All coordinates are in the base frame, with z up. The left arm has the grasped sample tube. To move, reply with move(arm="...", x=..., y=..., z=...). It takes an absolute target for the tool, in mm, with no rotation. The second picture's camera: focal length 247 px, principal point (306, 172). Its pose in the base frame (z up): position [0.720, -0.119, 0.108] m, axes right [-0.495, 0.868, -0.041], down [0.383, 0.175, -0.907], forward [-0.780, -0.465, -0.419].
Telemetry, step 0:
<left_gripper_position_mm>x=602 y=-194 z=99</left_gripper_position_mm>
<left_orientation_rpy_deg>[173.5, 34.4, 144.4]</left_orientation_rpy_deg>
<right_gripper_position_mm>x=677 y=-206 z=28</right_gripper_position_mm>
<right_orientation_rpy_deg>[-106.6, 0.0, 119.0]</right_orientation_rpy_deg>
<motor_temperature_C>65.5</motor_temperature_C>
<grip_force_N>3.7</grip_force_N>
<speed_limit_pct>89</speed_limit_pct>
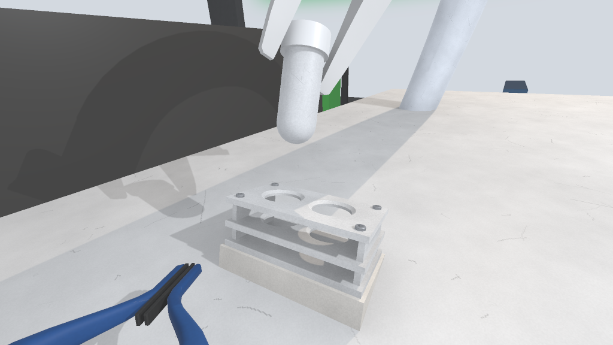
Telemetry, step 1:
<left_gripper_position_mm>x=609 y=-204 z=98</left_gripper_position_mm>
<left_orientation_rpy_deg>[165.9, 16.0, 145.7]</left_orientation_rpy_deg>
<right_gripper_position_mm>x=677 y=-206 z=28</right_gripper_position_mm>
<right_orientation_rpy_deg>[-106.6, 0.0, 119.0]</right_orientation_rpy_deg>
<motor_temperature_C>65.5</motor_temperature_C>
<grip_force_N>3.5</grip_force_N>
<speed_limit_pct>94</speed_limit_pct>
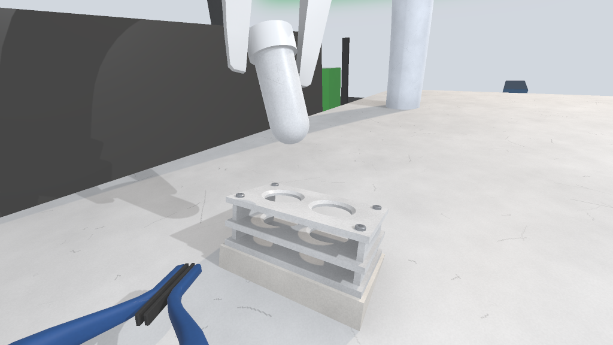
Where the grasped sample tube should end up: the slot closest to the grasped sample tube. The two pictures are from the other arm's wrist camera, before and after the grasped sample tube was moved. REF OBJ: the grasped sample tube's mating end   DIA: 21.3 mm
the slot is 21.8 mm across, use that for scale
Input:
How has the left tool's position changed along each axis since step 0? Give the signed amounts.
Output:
x=7 y=-10 z=-1
